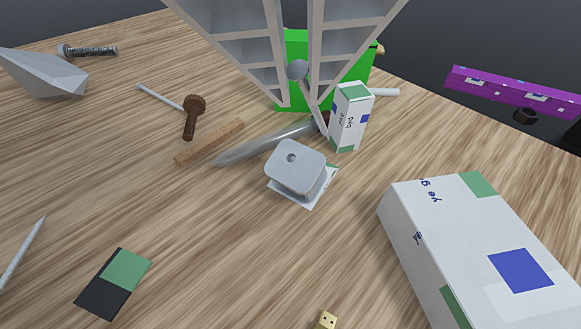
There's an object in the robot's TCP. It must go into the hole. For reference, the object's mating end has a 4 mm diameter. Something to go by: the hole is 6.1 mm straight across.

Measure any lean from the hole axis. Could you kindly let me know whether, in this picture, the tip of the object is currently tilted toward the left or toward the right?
The tip is tilted toward the right.

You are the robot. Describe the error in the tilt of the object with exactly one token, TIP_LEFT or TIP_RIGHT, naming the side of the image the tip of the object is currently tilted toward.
TIP_RIGHT

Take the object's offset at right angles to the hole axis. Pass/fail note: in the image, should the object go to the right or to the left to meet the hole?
To the left

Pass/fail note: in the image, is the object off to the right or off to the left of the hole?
Off to the right

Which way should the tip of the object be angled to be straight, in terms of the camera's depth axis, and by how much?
Toward the camera, 5.0°

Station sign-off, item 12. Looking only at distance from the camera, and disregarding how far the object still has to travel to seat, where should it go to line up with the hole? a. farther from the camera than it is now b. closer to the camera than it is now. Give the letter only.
b

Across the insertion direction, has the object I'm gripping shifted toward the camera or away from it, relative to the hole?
It has shifted away from the camera.
